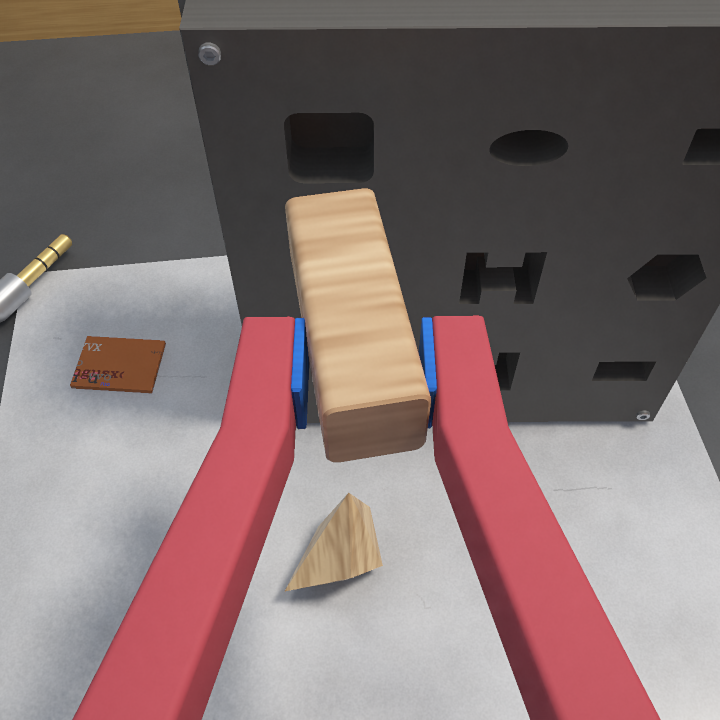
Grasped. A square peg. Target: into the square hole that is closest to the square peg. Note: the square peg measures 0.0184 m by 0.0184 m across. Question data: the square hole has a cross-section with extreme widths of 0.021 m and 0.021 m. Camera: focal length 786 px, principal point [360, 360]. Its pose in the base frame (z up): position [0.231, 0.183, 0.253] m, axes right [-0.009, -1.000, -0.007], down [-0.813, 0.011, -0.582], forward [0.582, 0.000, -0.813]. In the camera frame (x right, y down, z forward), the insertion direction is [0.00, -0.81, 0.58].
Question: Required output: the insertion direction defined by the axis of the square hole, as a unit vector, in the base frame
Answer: [1.00, -0.01, 0.00]
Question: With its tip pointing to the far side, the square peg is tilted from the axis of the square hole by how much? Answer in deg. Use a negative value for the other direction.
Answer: +1
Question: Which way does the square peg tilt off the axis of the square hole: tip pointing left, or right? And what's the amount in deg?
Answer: 10° left
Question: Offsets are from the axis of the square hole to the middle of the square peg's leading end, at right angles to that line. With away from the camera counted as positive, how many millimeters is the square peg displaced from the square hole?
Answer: -5.7 mm
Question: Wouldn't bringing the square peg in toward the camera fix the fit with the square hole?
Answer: No
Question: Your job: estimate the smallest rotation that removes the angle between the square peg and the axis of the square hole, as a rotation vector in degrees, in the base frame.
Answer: [0, 0, -10]
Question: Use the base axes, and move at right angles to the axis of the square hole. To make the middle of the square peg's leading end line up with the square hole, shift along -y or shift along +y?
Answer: +y
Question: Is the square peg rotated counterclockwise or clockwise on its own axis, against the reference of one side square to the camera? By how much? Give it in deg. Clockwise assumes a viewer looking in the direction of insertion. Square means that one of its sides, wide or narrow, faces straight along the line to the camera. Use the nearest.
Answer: 7° clockwise
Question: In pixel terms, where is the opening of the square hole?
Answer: [330, 149]
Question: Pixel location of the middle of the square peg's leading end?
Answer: [330, 224]
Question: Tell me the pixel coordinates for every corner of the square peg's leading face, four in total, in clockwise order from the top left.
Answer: [286, 198], [371, 187], [371, 247], [293, 257]
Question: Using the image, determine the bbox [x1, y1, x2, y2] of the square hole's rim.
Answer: [282, 112, 374, 183]
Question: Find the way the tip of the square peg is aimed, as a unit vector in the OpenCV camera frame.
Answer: [-0.18, -0.80, 0.57]
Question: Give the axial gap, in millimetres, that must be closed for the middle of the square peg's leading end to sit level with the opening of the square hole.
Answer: 30.8 mm
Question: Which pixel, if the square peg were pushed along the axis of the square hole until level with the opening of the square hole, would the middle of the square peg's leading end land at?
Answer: [333, 130]
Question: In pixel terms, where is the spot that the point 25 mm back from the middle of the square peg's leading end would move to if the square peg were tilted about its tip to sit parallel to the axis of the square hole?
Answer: [328, 316]
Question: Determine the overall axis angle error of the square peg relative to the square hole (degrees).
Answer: 10
